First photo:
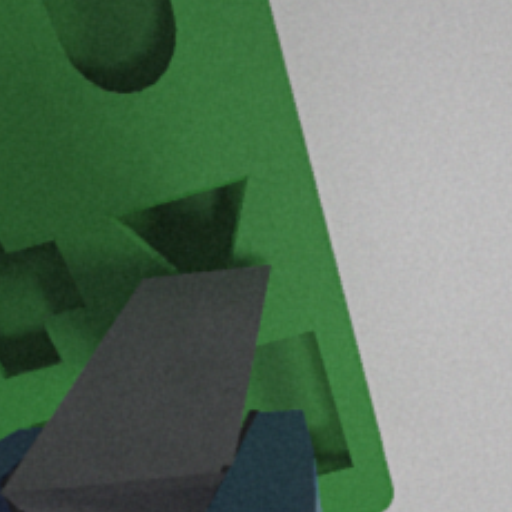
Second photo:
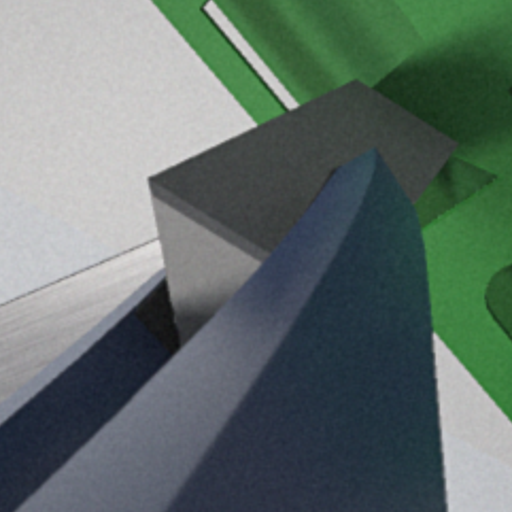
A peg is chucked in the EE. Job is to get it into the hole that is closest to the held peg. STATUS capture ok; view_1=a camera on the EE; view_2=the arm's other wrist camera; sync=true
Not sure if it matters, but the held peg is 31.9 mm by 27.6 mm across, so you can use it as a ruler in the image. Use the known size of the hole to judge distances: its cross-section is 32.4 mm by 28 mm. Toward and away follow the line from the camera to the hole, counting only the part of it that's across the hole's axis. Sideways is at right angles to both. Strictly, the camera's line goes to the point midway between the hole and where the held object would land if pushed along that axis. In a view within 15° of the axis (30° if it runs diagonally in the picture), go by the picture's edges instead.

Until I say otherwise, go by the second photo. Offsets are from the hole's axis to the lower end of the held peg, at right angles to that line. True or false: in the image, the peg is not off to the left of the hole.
False

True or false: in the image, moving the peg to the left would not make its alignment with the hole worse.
False

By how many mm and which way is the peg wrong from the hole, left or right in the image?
10.6 mm left

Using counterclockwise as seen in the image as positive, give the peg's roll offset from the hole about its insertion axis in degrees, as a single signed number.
-9

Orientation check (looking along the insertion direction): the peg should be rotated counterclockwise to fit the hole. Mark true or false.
True

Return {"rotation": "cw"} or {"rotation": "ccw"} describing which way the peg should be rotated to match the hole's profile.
{"rotation": "ccw"}

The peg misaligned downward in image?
No

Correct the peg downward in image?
Yes

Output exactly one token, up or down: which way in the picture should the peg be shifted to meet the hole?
down

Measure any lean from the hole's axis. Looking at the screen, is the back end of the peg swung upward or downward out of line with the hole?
upward
